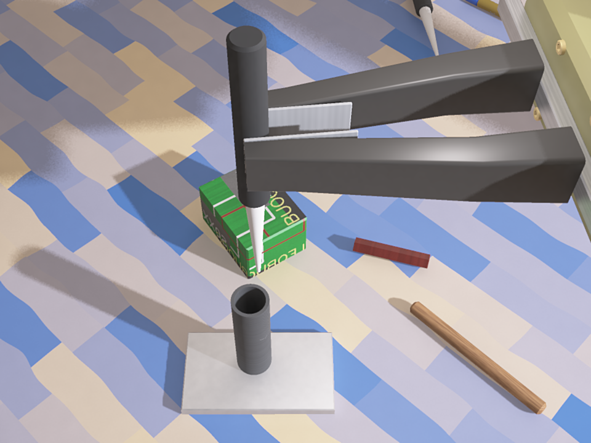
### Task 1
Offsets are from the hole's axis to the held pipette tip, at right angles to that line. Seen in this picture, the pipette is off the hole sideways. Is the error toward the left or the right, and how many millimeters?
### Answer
Toward the right, 4.2 mm

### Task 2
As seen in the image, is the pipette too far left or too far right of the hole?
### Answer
Too far right

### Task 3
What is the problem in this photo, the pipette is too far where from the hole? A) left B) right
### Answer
B

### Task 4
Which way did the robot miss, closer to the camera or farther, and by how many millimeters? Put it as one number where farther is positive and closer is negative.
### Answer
+4.1 mm

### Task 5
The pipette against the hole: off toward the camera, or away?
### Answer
away
